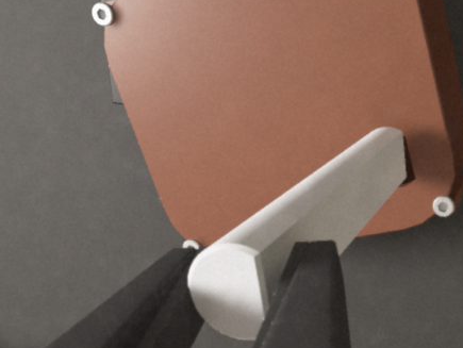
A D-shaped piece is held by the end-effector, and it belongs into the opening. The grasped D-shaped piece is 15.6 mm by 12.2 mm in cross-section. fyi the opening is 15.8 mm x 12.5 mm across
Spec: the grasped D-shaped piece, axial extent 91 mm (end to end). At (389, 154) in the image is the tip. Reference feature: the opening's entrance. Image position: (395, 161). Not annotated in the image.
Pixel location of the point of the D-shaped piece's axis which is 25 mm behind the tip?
(364, 177)
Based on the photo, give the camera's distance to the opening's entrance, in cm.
18.5 cm
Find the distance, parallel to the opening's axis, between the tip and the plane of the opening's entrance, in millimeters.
6 mm
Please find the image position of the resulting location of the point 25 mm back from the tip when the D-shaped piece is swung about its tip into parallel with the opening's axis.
(364, 177)
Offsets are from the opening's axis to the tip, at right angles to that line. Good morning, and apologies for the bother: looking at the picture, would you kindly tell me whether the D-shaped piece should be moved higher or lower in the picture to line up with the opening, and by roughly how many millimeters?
Lower, by 3 mm
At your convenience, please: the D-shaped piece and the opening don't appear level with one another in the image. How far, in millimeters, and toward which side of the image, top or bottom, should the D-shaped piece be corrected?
Toward the bottom, 3 mm
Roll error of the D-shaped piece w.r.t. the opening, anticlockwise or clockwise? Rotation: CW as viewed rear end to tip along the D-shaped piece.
Clockwise
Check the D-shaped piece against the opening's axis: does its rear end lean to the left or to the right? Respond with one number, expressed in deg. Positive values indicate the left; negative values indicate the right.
0
